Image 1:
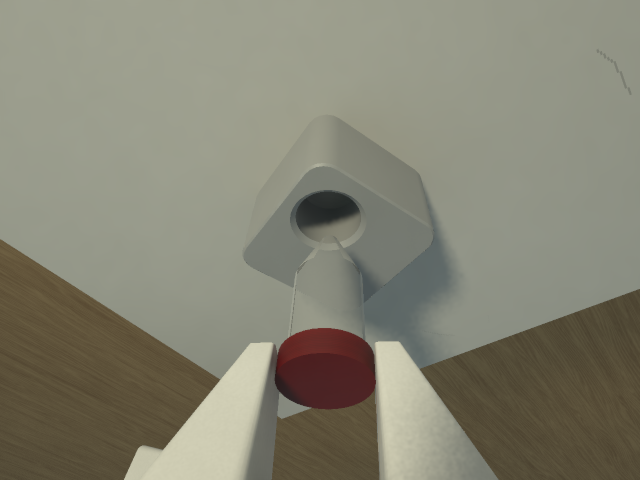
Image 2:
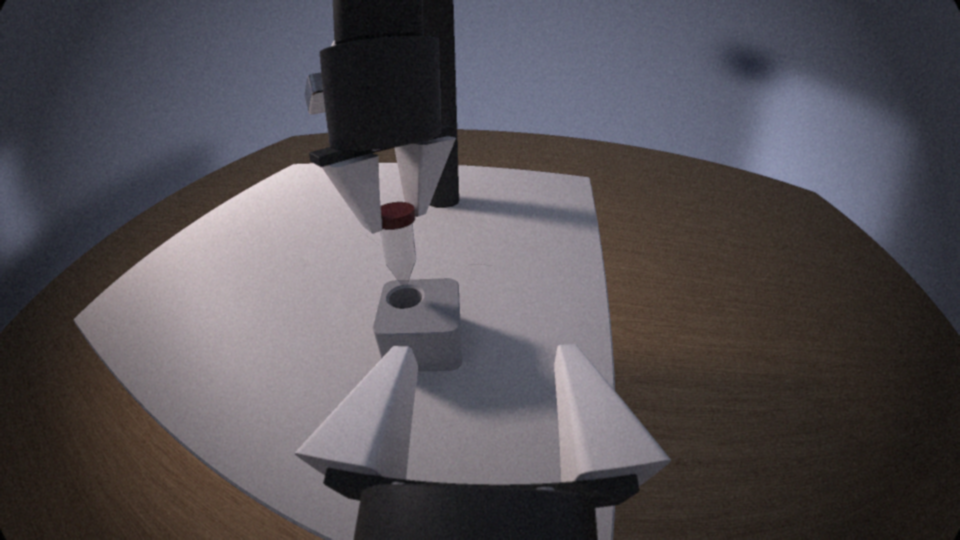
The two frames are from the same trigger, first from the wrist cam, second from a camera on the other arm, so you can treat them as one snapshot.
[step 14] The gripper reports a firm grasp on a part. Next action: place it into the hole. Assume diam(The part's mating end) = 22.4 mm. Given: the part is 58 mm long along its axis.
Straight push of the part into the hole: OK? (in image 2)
Yes. It's lined up and straight, so slide it straight in.
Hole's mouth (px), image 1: [328, 221]
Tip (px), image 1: [329, 241]
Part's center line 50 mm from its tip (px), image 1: [325, 357]
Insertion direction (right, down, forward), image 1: [0.04, -0.65, 0.76]
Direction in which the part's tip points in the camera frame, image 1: [0.04, -0.65, 0.76]
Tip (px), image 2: [404, 283]
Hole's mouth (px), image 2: [405, 296]
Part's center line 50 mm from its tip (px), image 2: [395, 221]
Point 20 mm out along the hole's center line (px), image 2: [401, 273]
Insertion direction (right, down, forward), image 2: [0.00, 0.83, 0.56]
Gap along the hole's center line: 11 mm
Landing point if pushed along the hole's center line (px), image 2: [406, 295]
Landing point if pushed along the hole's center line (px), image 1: [330, 222]
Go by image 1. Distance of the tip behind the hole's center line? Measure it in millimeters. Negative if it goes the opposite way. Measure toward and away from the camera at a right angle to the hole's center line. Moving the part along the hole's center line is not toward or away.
0
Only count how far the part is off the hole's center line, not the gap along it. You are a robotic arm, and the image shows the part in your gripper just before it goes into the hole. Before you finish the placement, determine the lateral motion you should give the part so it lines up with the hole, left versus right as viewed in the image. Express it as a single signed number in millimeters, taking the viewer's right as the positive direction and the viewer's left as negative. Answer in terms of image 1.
-1 mm
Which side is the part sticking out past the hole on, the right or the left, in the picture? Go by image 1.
right
